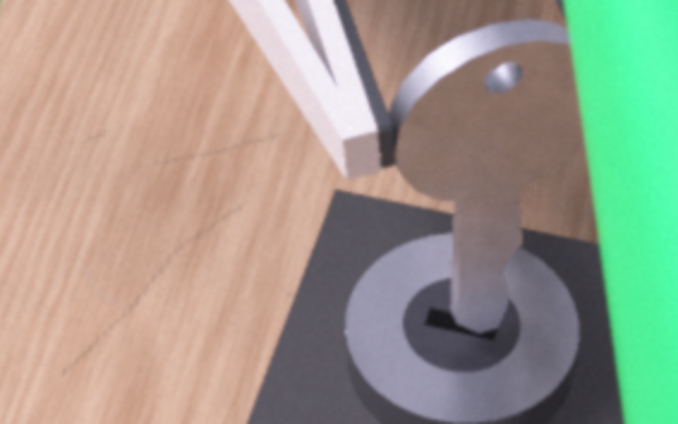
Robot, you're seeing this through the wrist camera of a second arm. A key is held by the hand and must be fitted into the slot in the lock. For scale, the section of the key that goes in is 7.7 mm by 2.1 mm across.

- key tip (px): (485, 323)
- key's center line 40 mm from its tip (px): (496, 80)
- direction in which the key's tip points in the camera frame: [0.05, 0.70, 0.71]
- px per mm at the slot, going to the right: 8.7
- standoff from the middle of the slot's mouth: 2.3 mm
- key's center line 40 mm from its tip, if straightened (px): (499, 80)
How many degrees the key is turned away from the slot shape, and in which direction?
35° counterclockwise
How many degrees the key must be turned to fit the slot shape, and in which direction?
35° clockwise
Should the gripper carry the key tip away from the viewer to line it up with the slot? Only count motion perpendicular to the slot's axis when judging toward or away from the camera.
yes
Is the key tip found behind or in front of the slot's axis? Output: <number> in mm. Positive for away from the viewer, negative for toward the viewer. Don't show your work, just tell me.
-1.4
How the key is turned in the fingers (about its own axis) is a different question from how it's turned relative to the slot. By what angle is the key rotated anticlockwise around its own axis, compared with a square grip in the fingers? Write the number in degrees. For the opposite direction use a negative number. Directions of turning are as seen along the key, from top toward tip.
4
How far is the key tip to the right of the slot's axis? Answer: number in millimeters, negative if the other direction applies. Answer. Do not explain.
2.7
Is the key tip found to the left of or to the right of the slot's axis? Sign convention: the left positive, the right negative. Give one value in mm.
-2.7
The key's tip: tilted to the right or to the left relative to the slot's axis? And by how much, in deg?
0 degrees
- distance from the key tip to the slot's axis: 3.0 mm
